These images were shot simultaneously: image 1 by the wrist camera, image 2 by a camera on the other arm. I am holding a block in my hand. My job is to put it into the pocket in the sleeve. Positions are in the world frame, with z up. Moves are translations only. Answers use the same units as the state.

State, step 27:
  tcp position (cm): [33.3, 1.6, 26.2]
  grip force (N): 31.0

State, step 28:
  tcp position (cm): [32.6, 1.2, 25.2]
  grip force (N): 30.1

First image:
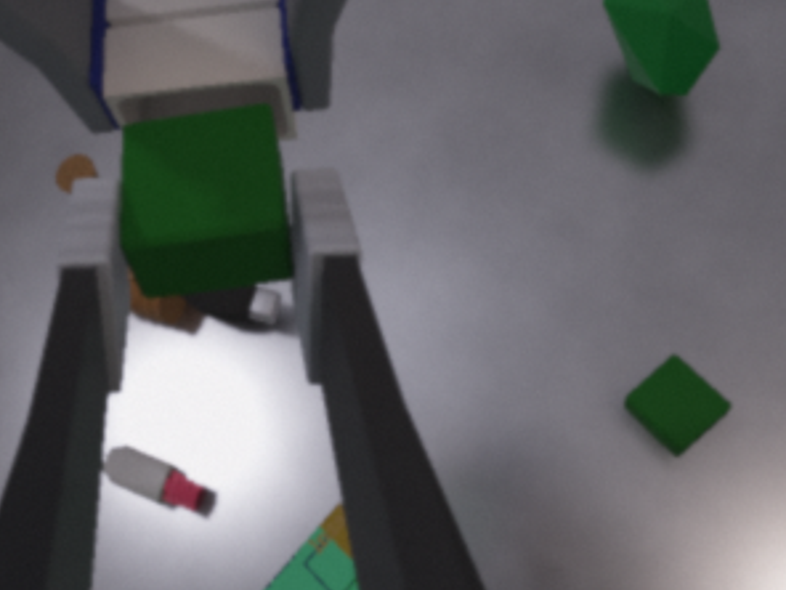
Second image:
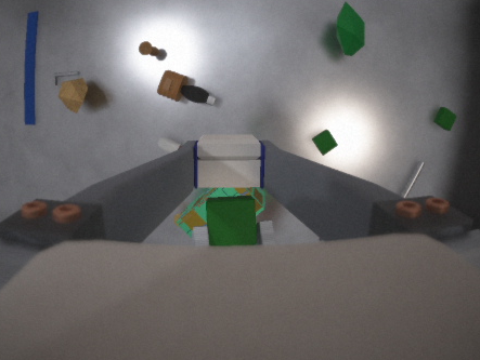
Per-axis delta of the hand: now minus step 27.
[-0.7, -0.4, -1.0]
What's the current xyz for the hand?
[32.6, 1.2, 25.2]
